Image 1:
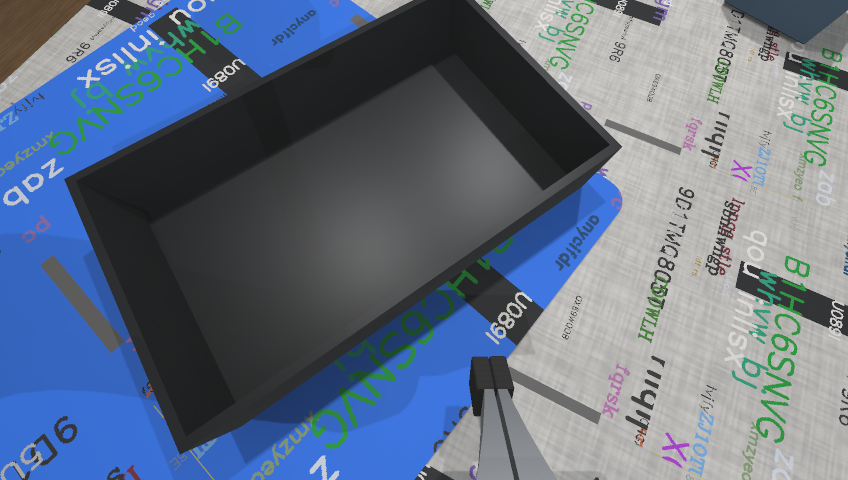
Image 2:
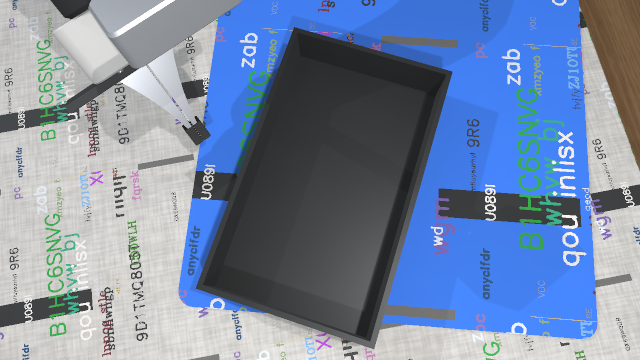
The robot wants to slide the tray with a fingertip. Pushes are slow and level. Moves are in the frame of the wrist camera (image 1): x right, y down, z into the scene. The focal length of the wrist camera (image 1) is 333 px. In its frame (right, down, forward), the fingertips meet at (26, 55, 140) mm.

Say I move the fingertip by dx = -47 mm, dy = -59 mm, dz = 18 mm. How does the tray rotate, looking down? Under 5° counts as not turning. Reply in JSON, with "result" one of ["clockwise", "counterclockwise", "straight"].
{"result": "straight"}

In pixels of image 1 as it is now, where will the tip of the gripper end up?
(380, 230)

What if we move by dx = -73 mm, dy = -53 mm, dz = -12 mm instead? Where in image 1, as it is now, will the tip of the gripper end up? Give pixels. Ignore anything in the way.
(302, 243)
